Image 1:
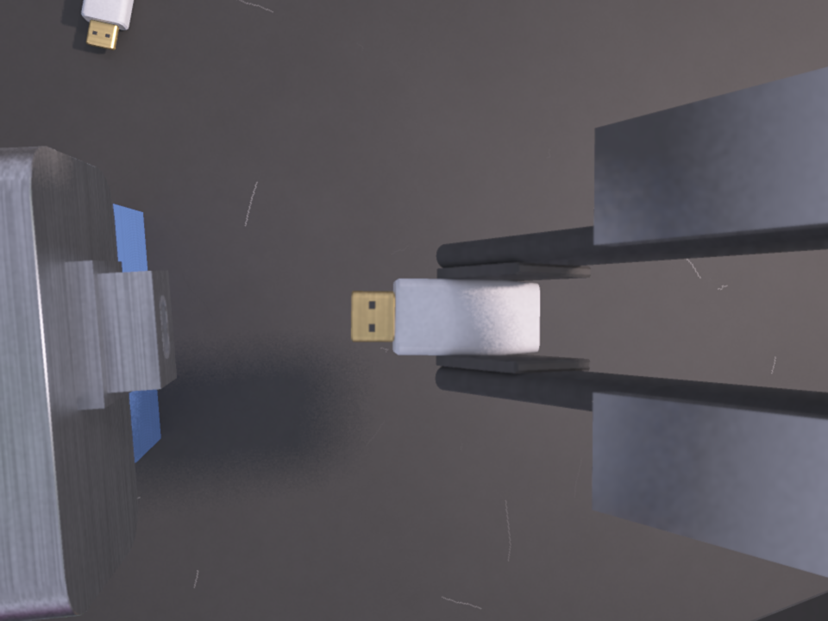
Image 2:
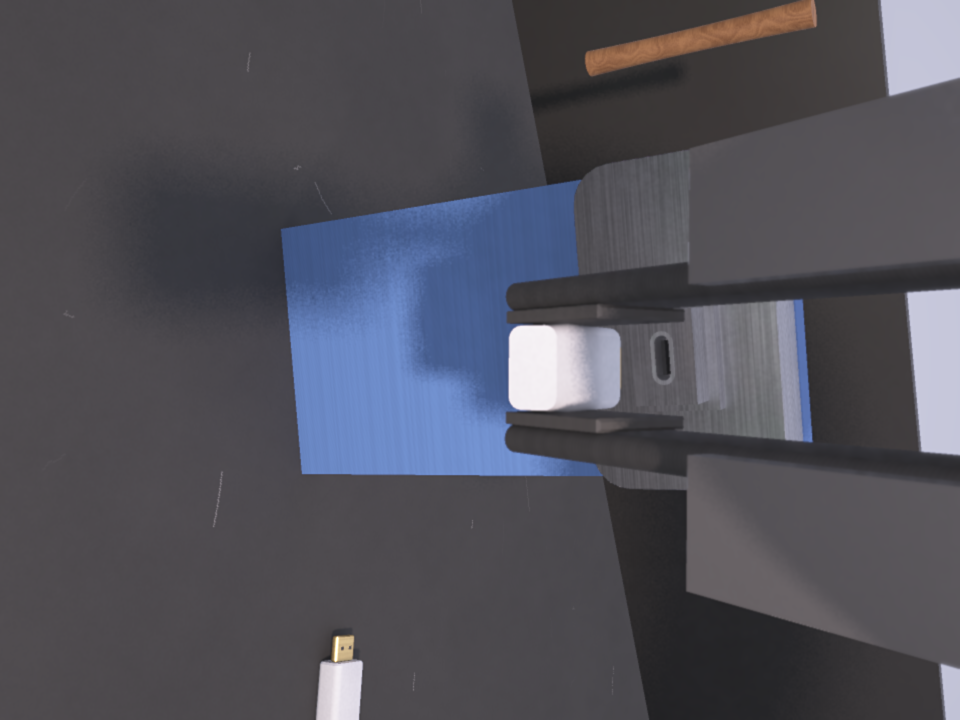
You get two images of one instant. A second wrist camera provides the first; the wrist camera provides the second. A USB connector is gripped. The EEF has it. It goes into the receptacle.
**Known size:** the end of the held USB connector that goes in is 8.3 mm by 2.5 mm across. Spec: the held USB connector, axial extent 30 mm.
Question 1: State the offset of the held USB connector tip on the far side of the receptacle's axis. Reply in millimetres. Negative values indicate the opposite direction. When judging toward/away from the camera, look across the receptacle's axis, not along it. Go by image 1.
-1.8
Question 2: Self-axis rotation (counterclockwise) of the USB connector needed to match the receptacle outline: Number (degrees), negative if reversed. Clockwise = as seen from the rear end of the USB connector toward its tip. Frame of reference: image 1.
3
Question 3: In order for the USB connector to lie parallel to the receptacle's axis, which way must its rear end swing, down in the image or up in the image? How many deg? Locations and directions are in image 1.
up, 4°
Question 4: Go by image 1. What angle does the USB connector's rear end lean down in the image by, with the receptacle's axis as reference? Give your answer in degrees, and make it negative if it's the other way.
4
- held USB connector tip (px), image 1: (351, 316)
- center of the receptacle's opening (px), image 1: (164, 327)
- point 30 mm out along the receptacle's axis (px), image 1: (351, 314)
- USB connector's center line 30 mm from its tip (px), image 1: (532, 317)
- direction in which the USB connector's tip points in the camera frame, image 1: [-1.00, -0.01, -0.09]
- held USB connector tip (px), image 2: (614, 368)
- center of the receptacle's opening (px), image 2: (662, 358)
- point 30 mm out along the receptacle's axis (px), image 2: (604, 369)
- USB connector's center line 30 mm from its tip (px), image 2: (533, 367)
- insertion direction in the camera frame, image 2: [0.49, -0.06, 0.87]
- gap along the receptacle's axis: 30.0 mm
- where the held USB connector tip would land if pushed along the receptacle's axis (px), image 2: (671, 356)
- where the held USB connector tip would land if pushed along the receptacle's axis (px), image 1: (162, 328)
